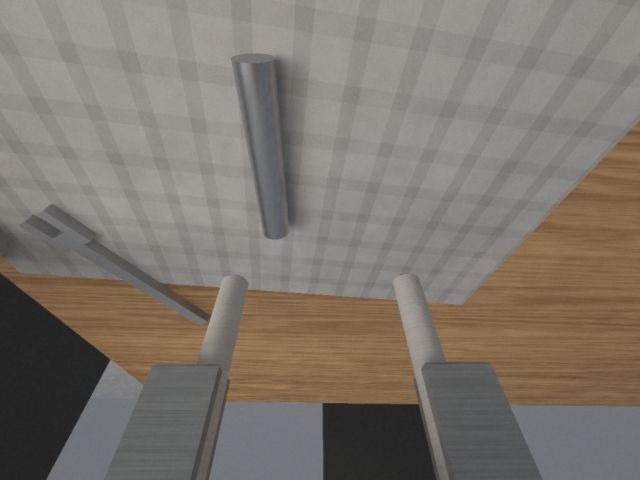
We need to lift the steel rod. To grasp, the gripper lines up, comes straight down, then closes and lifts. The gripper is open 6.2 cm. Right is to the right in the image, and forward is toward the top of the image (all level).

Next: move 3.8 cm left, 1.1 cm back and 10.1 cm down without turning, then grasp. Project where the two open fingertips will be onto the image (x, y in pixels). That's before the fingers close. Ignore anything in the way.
(226, 175) and (310, 175)

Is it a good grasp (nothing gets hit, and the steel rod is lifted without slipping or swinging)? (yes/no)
no
